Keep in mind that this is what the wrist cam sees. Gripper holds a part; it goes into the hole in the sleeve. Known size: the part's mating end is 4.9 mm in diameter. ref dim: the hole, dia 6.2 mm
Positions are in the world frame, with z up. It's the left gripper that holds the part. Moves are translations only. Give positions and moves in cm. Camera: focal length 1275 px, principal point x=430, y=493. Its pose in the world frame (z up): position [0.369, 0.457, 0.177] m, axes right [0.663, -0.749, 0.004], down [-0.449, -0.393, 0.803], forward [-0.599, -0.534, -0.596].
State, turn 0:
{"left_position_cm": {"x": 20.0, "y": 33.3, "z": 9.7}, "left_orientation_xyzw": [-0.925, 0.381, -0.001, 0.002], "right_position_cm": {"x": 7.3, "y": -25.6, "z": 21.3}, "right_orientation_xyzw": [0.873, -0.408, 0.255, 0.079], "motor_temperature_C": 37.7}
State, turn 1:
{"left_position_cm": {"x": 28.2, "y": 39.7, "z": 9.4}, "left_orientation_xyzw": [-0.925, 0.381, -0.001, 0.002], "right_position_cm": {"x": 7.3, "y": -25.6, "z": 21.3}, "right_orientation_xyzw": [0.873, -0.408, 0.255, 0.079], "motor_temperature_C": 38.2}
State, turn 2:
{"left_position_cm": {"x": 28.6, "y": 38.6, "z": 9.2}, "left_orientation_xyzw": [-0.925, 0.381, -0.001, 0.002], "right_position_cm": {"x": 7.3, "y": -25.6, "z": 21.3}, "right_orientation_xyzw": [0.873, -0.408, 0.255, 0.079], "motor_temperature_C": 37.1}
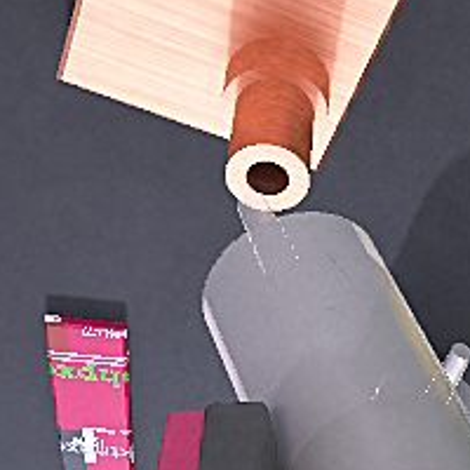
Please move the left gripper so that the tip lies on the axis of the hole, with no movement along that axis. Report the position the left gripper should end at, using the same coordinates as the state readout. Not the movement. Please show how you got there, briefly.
Now at {"x": 28.6, "y": 38.6, "z": 9.2}
Move by {"x": -0.6, "y": -0.5, "z": 0.0}
x: 28.6 - 0.6 = 28.0
y: 38.6 - 0.5 = 38.1
z: 9.2 + 0.0 = 9.2
Answer: {"x": 28.0, "y": 38.1, "z": 9.2}
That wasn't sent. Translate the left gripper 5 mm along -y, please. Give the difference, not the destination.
{"x": 0.0, "y": -0.5, "z": 0.0}
